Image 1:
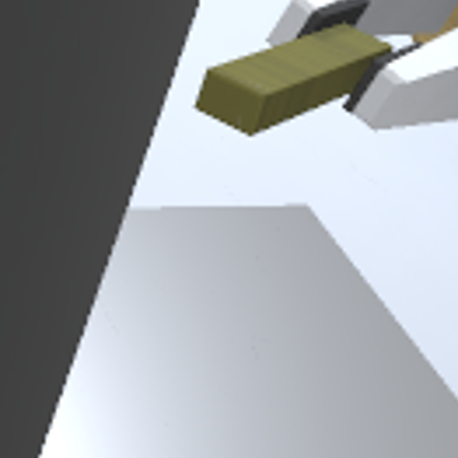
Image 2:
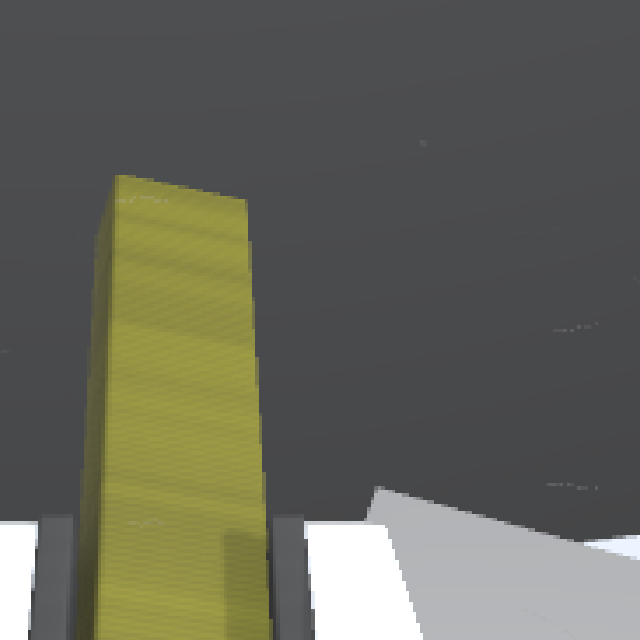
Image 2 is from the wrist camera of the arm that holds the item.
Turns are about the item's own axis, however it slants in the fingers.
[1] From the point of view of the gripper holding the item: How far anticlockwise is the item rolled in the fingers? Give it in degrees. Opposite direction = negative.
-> -15

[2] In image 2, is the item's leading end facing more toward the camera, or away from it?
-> Away

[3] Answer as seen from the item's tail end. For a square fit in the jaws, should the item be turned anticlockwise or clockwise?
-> Anticlockwise
